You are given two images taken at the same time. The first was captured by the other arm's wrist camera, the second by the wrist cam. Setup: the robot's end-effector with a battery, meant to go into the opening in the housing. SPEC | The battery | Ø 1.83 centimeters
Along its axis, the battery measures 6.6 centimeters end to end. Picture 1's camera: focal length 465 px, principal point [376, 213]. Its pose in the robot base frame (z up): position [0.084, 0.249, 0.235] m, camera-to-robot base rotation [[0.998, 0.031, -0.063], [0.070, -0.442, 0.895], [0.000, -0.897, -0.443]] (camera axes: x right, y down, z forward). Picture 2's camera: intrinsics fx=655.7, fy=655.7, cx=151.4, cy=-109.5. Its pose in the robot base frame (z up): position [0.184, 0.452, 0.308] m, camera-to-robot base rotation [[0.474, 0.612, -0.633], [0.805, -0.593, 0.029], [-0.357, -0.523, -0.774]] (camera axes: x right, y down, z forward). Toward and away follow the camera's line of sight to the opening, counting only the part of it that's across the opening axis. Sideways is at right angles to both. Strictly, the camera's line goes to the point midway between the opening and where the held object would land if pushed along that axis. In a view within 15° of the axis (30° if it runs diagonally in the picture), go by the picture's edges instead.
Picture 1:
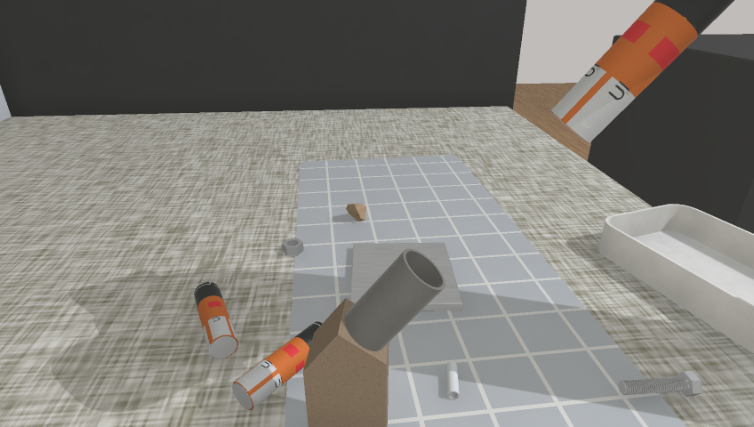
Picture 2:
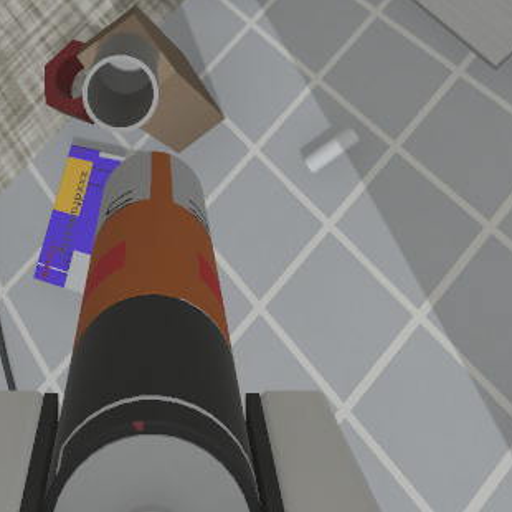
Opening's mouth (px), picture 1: [424, 268]
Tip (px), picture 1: [569, 127]
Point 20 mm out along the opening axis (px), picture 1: [456, 235]
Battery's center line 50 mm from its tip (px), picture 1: [684, 9]
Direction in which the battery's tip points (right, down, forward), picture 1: [-0.60, 0.70, 0.39]
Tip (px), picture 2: [153, 202]
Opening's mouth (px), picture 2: [120, 93]
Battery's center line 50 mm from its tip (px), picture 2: [152, 406]
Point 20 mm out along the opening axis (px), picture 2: [116, 112]
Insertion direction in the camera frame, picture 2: [0.00, 0.05, 1.00]
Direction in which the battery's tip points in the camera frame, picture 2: [0.00, 0.05, 1.00]
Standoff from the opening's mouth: 77.5 mm
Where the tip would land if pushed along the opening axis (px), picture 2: [153, 92]
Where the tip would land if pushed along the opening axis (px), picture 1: [434, 265]

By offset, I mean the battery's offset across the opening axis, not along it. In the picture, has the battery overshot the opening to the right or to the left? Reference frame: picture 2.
It has overshot to the right.

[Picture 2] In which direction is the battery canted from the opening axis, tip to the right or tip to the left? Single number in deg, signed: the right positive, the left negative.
0.0

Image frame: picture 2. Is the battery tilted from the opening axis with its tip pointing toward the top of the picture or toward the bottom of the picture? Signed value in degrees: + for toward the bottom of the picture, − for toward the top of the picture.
0.0

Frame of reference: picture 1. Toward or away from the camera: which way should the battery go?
Toward the camera

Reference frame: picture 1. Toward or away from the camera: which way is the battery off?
Away from the camera
